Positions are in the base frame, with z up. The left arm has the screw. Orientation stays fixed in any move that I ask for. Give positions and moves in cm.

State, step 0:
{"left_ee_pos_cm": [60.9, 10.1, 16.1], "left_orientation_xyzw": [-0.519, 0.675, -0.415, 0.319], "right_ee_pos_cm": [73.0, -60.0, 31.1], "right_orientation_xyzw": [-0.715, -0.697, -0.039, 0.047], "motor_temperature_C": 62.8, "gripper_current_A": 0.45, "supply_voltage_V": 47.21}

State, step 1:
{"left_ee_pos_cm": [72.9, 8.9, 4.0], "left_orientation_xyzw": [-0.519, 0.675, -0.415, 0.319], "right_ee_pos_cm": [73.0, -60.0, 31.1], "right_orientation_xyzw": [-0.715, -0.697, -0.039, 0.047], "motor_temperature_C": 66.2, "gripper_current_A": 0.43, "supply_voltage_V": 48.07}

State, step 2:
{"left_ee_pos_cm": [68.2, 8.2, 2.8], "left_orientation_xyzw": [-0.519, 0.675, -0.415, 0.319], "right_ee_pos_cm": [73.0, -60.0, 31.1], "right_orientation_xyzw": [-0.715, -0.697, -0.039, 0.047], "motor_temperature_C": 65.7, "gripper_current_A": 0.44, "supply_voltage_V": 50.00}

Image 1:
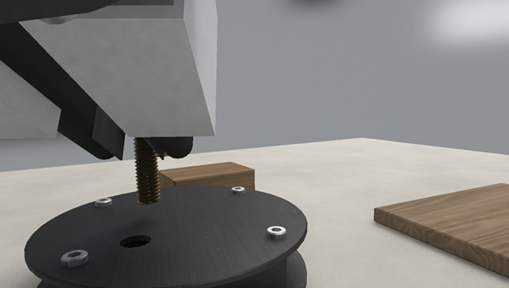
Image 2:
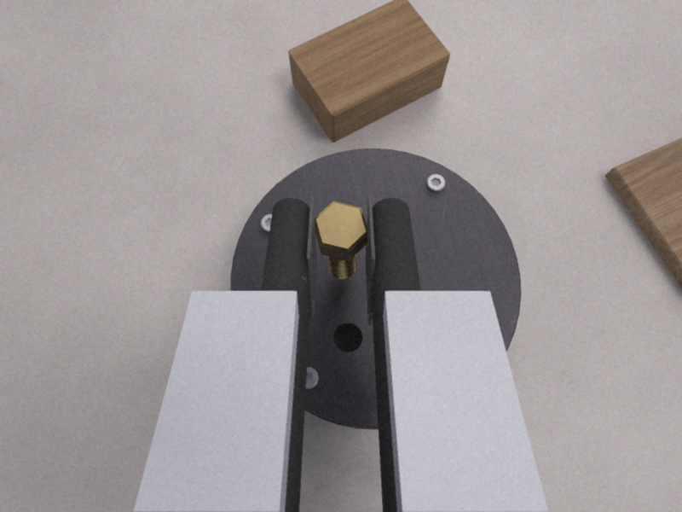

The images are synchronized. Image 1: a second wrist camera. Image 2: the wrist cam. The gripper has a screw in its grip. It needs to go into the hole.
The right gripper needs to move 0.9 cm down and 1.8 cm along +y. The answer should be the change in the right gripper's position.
[0.0, 1.8, -0.9]
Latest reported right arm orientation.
[-0.715, -0.697, -0.039, 0.047]
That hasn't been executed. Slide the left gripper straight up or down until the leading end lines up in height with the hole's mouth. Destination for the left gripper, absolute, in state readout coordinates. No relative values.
[68.2, 8.2, 2.2]
